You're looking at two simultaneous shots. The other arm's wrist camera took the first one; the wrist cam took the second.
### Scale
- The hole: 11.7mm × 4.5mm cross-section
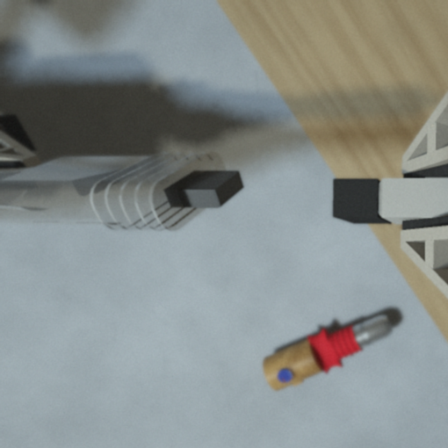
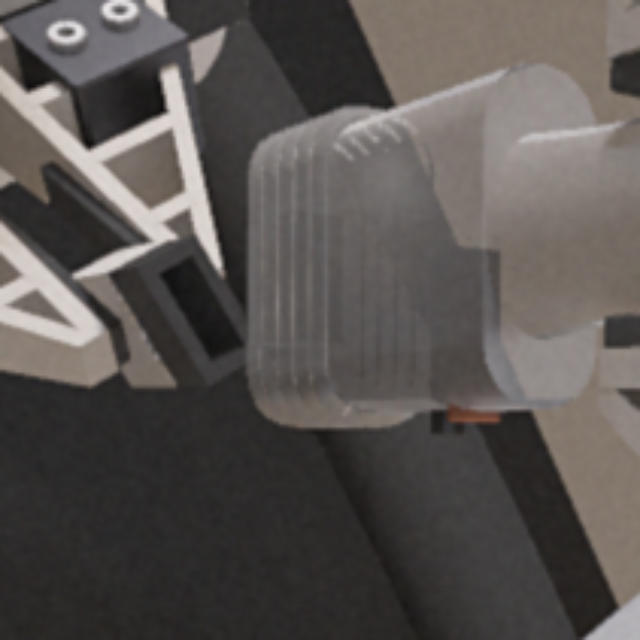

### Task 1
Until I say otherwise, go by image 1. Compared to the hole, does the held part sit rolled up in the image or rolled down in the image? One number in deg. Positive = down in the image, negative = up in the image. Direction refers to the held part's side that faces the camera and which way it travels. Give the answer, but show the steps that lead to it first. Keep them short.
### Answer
Across its leading end, its midline runs from (227, 179) to (233, 196)
Matched to the hole, that would run from (230, 179) to (230, 197)
So it's rolled about 33° down in the image
Answer: 33
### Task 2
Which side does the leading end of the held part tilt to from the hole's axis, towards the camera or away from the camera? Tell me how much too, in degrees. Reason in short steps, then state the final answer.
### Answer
Leading end at (230, 188)
50 mm back along its center line: (29, 188)
If it were straight, that would be at (35, 188)
The difference has a component of 5.6 px towards the camera
At about 4.56 px/mm, that's 5.6 / 4.56 = 1.2 mm
Its tail end leans asin(1.2 / 50) = 1° that way, so its leading end points away from the camera
Answer: away, 1°
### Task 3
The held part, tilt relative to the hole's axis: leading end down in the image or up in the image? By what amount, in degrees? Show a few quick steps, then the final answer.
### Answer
Leading end at (230, 188)
50 mm back along its center line: (29, 188)
If it were straight, that would be at (35, 188)
The difference has a component of 0.5 px up in the image
At about 4.33 px/mm, that's 0.5 / 4.33 = 0.1 mm
Its tail end leans asin(0.1 / 50) = 0° that way
Answer: 0°
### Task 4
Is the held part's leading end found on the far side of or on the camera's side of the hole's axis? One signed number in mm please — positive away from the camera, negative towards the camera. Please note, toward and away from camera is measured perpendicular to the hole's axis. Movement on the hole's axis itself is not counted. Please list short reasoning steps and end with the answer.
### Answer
Image 1: leading end at (230, 188), hole at (344, 203)
Image 2: leading end at (267, 287), hole at (202, 310)
Let g be the gap along the axis, d the offset away from image 1's camera, and s the offset downward in image 1
s ≈ -3.2 mm
In image 1 it looks 25.0 mm out along the axis: 0.95 g - 0.31 d - 0.01 s = 25.0
In image 2 it looks -1.6 mm across the axis (down is positive): 0.97 d - 0.24 s = -1.6
Solving: g = 25.5 mm, d = -2.4 mm
Answer: -2.4
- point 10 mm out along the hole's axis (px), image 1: (301, 203)
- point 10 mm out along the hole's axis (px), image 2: (240, 306)
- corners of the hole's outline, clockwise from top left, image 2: (158, 273), (192, 254), (245, 345), (213, 365)
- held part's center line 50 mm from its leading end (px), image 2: (572, 231)
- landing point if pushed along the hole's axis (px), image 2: (167, 299)
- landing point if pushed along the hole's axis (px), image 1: (340, 188)
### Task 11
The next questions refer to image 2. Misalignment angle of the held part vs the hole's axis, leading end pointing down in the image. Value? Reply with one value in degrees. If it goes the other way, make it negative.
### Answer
1
